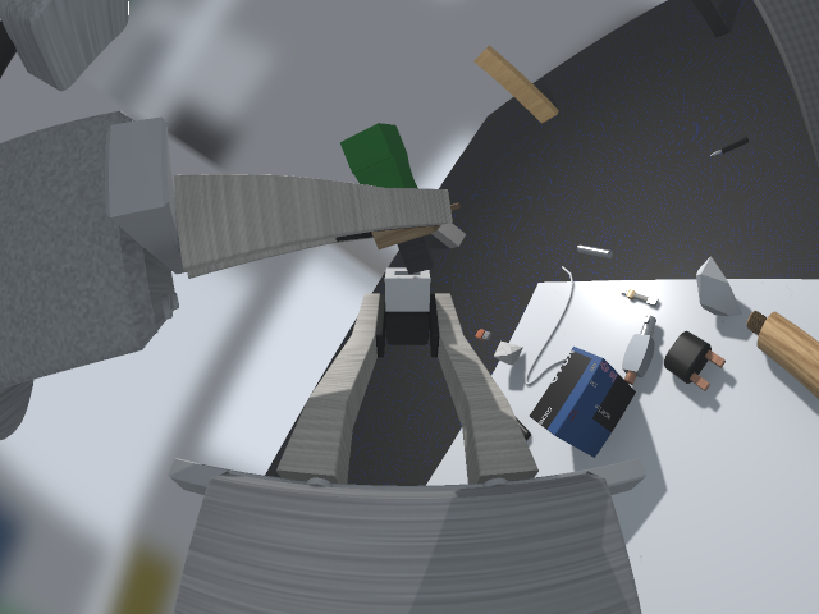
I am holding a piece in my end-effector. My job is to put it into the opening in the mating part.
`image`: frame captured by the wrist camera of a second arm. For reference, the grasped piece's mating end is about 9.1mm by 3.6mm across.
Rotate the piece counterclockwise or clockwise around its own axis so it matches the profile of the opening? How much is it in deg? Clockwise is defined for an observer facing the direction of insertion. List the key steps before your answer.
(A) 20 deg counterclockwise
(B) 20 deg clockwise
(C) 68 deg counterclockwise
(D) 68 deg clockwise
Across its leading end, its midline runs from (411,272) to (433,267)
Matched to the opening, that would run from (410,274) to (433,265)
So it's rolled about 20° clockwise
=> A

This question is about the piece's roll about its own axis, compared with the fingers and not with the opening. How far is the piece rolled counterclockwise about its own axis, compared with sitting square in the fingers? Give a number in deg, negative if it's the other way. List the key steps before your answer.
Across its leading end, its midline runs from (411,272) to (433,267)
Square in the fingers, that would run from (414,270) to (430,269)
So it's rolled about 29° counterclockwise
=> 29

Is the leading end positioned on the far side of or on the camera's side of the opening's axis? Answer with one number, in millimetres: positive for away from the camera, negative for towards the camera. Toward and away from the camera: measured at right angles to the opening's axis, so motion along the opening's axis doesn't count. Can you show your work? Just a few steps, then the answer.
Leading end at (422,270), opening at (407,272)
Gap along the axis ≈ 2.7 mm
Pushed straight in, it lands at (421,277)
Its miss has a component of 4.2 px towards the camera
Scale that way ≈ 1.01 px/mm
Offset = 4.2 / 1.01 = 4.2 mm
=> -4.2

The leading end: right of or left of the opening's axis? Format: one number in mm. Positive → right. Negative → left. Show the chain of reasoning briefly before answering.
Leading end at (422,270), opening at (407,272)
Gap along the axis ≈ 2.7 mm
Pushed straight in, it lands at (421,277)
Its miss has a component of 14.4 px right
Scale that way ≈ 2.8 px/mm
Offset = 14.4 / 2.8 = 5.1 mm
=> 5.1

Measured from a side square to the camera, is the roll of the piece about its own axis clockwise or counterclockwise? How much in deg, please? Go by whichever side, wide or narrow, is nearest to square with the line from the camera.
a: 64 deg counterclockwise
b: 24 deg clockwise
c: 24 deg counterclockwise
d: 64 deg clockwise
b

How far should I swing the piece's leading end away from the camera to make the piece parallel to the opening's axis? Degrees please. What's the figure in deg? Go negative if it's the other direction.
6

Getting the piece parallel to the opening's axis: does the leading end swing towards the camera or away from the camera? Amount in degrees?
6 deg away

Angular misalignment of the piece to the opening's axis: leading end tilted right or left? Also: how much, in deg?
21 deg right

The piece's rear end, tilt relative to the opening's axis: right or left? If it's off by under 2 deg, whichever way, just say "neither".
left
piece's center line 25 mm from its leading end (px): (396,202)
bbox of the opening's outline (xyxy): [394, 271, 420, 274]
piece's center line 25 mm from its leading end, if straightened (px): (423,198)
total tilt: 22 deg
